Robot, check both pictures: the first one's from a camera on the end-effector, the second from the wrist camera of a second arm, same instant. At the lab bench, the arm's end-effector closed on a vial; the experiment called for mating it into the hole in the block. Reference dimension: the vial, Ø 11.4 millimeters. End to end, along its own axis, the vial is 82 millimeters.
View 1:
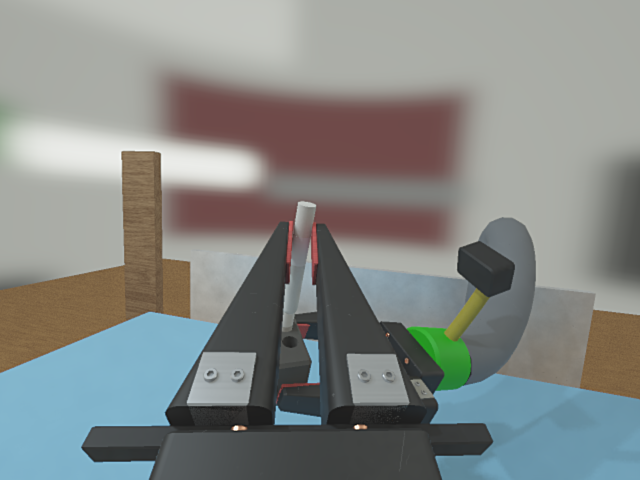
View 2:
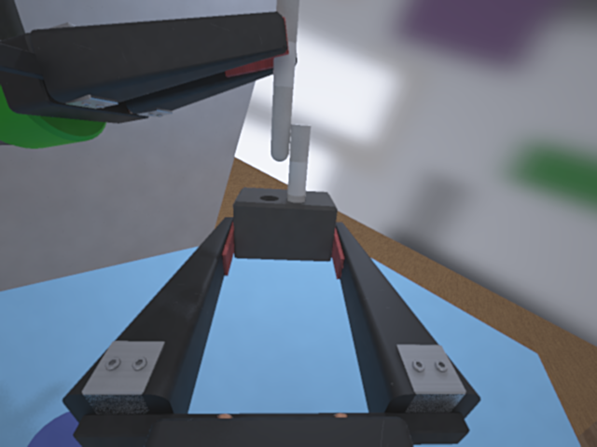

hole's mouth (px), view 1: (290, 341)
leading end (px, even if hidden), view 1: (289, 312)
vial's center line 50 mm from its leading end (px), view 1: (299, 250)
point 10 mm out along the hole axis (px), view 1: (292, 331)
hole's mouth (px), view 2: (269, 198)
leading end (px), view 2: (279, 161)
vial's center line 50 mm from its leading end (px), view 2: (284, 68)
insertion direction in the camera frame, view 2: [-0.07, 0.92, 0.38]
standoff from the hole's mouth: 22.8 mm
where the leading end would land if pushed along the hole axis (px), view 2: (277, 197)
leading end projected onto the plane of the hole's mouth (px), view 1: (285, 337)
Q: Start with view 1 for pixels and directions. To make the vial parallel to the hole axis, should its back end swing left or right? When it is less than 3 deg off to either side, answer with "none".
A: none
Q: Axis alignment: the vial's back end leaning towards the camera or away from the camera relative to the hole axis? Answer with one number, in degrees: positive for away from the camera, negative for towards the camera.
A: 1
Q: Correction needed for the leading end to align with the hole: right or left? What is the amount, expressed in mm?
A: right, 4.3 mm
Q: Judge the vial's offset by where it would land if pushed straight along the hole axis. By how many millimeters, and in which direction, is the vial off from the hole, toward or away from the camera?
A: 4.0 mm away from the camera
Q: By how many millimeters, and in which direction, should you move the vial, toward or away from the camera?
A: 4.0 mm toward the camera
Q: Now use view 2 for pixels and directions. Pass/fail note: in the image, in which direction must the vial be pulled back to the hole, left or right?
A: Left
